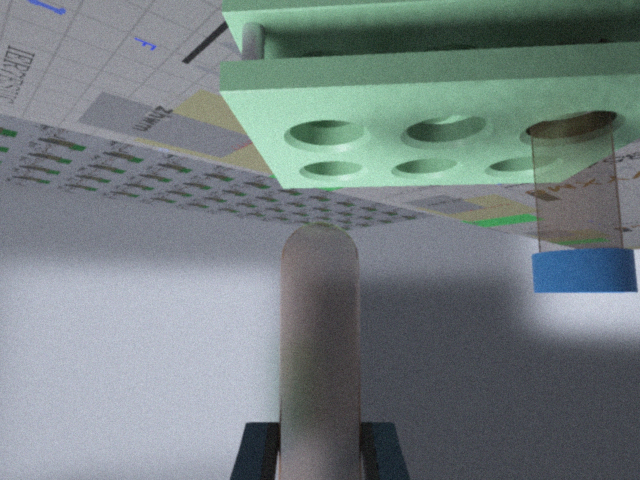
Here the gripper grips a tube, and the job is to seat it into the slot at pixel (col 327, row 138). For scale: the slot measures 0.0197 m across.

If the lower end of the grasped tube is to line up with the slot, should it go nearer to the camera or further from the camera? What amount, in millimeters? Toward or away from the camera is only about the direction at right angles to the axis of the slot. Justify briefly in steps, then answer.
Tip at (320, 222), slot at (327, 138)
Gap along the axis ≈ 24.8 mm
Pushed straight in, it lands at (320, 119)
Its miss has a component of 19.1 px nearer to the camera
Scale that way ≈ 1.59 px/mm
Offset = 19.1 / 1.59 = 12.0 mm
=> 12.0 mm further
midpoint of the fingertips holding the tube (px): (319, 429)
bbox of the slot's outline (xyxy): [289, 122, 364, 150]
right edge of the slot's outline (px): (364, 138)
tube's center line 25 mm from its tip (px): (320, 335)
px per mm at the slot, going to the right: 3.8
